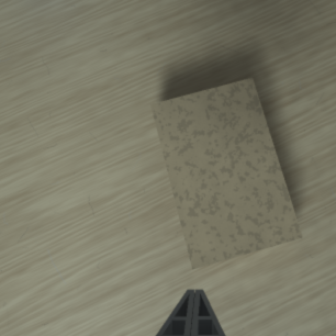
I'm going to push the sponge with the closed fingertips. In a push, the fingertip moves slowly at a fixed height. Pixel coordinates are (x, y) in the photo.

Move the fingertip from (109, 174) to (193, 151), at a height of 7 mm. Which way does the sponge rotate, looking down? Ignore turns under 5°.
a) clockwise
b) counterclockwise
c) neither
a
